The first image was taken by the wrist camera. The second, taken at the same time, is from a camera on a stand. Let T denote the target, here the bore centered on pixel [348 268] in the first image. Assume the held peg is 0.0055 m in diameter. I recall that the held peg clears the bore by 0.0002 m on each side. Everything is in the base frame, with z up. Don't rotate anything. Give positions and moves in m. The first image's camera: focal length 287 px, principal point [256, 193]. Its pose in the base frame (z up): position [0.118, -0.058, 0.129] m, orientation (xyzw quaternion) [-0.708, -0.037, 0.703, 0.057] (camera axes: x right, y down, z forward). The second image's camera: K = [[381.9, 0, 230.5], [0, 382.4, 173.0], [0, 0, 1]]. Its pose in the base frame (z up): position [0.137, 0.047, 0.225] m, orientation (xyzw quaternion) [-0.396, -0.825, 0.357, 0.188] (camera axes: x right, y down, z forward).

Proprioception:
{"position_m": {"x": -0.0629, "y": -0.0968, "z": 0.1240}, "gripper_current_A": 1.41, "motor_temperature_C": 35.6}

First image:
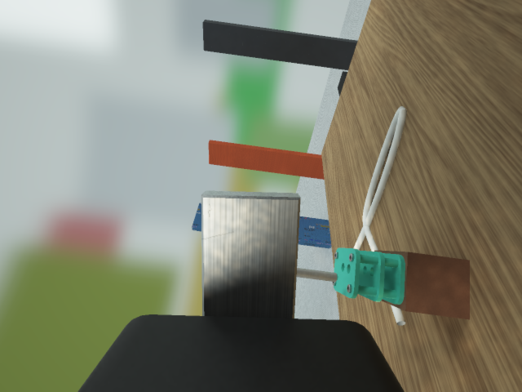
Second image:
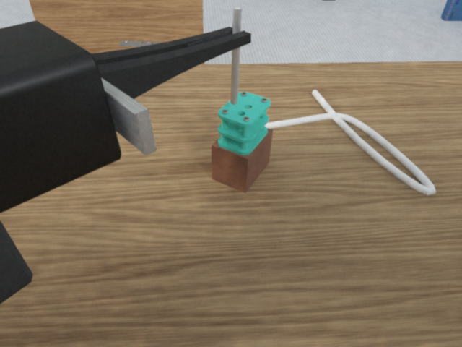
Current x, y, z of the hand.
{"x": -0.0629, "y": -0.0968, "z": 0.1240}

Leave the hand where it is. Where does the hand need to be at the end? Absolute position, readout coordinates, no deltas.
{"x": -0.0629, "y": -0.0968, "z": 0.1240}

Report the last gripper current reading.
1.41 A
